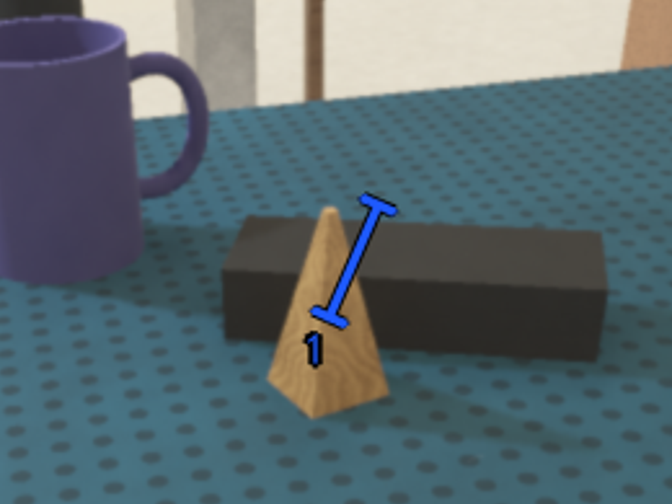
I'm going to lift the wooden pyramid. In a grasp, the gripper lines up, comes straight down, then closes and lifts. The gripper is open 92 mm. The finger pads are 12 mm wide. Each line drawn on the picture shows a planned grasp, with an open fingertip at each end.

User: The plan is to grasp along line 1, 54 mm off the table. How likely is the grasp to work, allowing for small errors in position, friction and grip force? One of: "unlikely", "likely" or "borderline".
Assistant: unlikely
